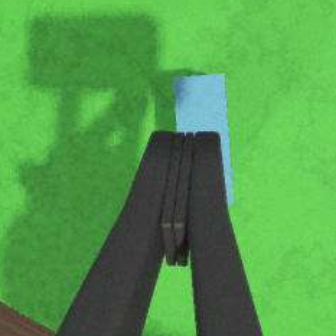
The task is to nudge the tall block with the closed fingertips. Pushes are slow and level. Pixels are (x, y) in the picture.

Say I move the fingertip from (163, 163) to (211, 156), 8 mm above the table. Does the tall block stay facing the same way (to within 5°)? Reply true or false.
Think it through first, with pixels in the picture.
In the picture, it goes mostly right.
The center of mass is at (208, 131). Projected to the push's height, it's at (211, 125).
The push's line passes below the center of mass.
Pushing right, below the center of mass, turns it counterclockwise.
Answer: false
